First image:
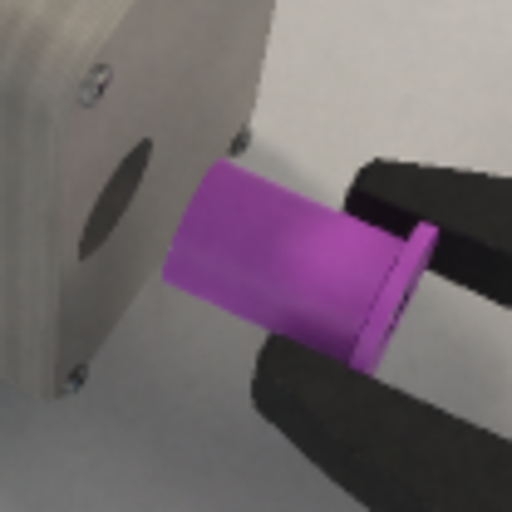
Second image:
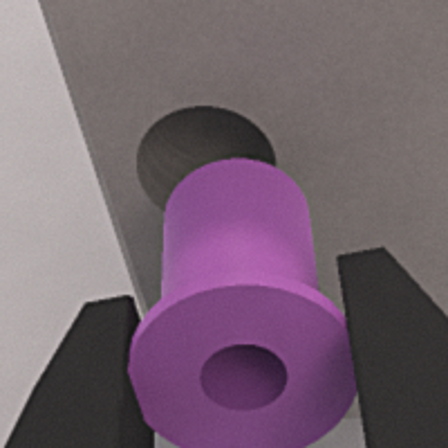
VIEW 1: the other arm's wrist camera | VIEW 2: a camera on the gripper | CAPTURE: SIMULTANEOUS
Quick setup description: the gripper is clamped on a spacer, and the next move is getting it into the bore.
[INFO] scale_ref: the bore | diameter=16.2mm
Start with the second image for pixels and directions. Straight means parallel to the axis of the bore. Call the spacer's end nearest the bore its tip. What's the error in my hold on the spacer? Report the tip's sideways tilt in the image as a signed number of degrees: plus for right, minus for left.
-4°
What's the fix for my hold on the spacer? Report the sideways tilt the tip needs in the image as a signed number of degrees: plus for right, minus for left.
4°
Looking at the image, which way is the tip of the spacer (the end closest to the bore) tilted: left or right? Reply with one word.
left
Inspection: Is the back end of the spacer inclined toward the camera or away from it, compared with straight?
The back end is inclined 2° toward the camera.
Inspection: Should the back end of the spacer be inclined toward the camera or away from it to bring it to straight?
The back end should be inclined 2° away from the camera.
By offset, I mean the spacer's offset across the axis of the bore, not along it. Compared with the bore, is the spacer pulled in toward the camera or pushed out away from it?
Pushed out
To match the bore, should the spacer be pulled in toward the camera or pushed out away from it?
Pulled in
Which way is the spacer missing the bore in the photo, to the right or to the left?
It's missing it to the right.
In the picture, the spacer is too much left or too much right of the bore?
Too much right
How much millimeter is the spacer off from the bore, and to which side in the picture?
4.0 mm to the right
